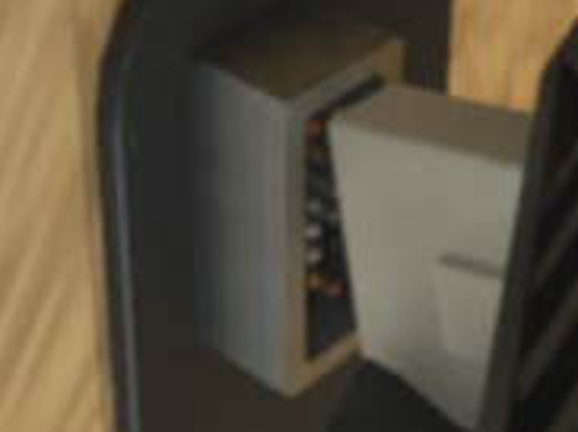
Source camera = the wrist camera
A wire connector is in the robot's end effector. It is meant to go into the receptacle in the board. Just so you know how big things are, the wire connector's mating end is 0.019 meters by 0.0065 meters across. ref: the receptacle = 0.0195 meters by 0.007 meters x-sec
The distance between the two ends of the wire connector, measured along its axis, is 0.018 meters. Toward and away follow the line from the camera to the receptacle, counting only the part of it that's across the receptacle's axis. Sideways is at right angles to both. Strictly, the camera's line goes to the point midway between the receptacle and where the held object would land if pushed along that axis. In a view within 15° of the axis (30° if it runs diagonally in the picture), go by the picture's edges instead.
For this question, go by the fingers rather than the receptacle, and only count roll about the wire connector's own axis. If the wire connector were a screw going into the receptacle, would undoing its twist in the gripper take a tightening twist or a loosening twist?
It would take a tightening twist of 27 degrees.
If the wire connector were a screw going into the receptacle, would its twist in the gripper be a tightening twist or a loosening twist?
It would be a loosening twist of 27 degrees.
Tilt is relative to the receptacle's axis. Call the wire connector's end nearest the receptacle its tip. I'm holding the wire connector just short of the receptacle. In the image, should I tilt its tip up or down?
Up
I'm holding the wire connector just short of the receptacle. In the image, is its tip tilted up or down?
Down
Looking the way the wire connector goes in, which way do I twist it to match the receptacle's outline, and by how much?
Counterclockwise, 3°
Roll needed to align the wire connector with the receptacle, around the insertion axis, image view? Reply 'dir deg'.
ccw 3
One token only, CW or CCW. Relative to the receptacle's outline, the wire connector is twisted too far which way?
CW
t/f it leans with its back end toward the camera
true
